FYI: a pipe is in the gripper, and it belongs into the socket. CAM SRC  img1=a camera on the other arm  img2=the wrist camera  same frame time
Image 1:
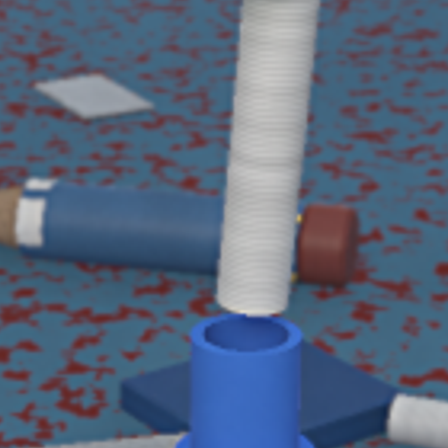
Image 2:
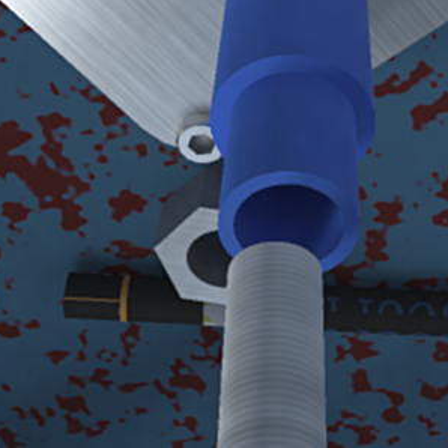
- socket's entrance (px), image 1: x=246, y=334
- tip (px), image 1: x=252, y=300
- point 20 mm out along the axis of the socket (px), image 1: x=248, y=169
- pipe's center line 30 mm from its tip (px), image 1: x=277, y=44
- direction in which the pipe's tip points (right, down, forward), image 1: [-0.04, 0.89, 0.45]
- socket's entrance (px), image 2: x=288, y=226
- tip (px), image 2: x=275, y=274
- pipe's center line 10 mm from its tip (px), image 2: x=273, y=370
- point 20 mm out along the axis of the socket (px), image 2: x=282, y=408
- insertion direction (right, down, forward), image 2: [-0.01, -0.54, 0.84]
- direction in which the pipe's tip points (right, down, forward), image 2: [-0.02, -0.60, 0.80]
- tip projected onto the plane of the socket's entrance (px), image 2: x=277, y=236
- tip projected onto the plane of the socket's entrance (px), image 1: x=251, y=339
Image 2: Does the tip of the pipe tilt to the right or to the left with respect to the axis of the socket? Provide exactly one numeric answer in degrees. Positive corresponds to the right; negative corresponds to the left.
-1.3
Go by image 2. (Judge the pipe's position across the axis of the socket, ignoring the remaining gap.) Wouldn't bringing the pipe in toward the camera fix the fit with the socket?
Yes
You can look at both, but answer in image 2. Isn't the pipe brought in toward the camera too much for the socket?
No
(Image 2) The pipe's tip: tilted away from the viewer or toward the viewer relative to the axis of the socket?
toward
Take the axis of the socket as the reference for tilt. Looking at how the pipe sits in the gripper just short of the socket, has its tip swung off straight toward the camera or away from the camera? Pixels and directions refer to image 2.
Its tip has swung 4.2° toward the camera.
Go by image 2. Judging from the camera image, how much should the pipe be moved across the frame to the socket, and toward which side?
1.0 mm toward the right
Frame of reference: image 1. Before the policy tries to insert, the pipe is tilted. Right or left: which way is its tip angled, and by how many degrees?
Left, 4.3 degrees
